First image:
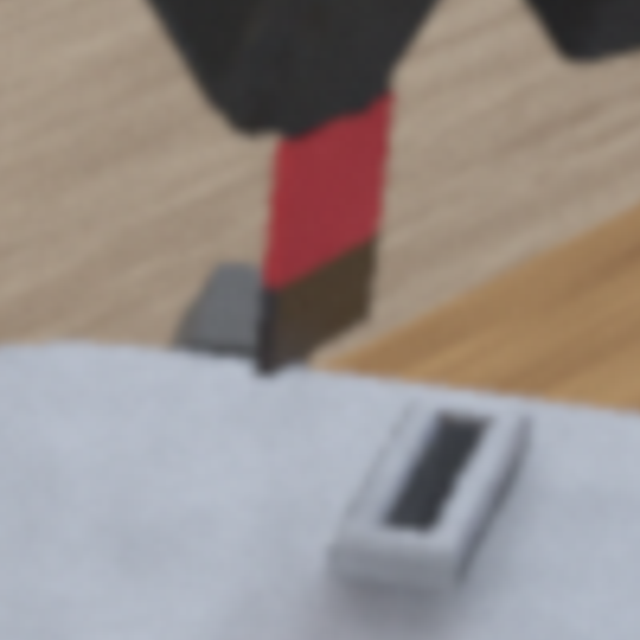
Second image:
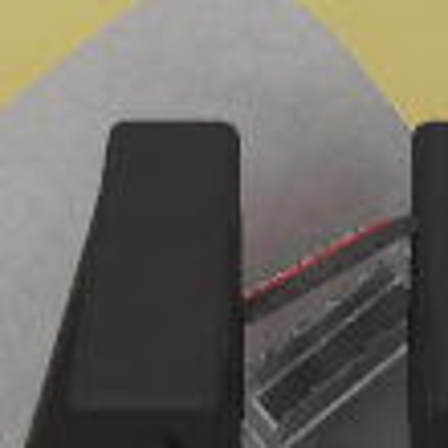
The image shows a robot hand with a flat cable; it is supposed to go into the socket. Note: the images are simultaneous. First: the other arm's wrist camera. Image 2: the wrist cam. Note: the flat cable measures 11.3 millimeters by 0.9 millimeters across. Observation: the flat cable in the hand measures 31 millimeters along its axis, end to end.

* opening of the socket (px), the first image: x=434, y=470
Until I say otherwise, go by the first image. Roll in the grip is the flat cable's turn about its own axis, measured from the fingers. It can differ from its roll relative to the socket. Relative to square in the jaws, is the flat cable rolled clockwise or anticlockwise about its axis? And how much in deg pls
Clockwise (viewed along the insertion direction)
anticlockwise, 29°
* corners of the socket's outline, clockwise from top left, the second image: x=255, y=399, x=401, y=280, x=421, y=305, x=275, y=424
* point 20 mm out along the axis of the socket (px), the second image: x=340, y=386
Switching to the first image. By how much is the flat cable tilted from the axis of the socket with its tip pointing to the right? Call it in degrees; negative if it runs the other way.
-1
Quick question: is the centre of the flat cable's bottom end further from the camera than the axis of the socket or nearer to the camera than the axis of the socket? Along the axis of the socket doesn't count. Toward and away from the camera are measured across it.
further
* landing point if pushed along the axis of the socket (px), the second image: x=299, y=266
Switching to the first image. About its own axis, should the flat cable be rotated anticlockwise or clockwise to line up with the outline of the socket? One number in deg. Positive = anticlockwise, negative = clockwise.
10
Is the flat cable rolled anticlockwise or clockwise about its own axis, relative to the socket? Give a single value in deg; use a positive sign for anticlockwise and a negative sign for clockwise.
-10
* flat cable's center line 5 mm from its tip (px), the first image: x=324, y=233
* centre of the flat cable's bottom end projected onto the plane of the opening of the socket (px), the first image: x=305, y=438
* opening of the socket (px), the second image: x=338, y=352
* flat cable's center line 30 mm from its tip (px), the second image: x=341, y=266
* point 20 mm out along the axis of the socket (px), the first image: x=479, y=14
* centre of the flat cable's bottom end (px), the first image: x=313, y=346
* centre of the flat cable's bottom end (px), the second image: x=299, y=270
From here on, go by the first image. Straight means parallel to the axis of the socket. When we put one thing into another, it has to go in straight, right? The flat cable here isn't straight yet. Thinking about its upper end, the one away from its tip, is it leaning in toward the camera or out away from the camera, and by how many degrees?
Out away from the camera, 6 degrees.
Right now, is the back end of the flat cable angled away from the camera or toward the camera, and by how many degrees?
Away from the camera, 6 degrees
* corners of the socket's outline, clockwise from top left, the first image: x=441, y=412, x=488, y=419, x=427, y=531, x=378, y=524
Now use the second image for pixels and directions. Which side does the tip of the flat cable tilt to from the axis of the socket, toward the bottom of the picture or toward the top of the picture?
down
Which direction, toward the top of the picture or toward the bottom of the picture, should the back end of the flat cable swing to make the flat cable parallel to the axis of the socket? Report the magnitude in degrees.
down, 4°
